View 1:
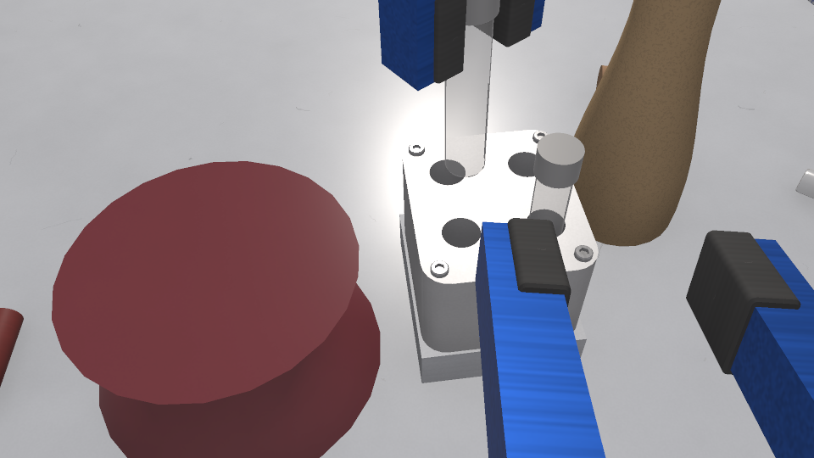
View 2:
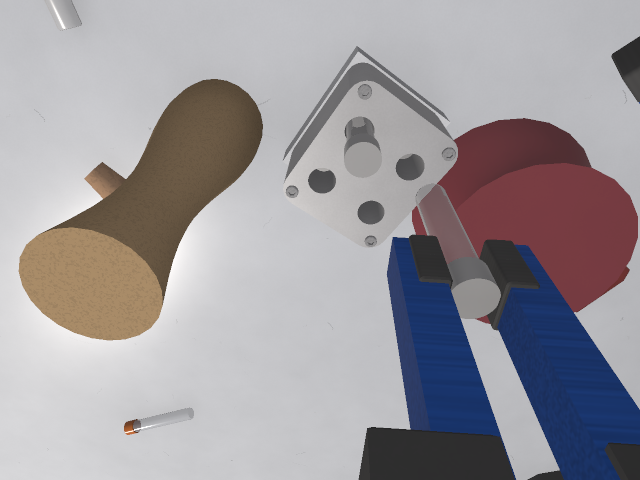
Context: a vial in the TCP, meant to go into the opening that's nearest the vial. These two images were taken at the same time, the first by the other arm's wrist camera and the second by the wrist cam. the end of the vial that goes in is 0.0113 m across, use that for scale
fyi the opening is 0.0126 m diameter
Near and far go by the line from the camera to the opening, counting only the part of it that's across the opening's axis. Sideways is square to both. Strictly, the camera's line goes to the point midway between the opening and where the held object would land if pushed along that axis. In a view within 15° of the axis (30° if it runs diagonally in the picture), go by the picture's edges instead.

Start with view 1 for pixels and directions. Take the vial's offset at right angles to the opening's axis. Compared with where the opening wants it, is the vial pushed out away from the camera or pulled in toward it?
Pulled in
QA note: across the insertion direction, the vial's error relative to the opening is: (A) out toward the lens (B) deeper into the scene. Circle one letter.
A
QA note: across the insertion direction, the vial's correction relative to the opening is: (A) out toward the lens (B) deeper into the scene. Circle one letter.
B
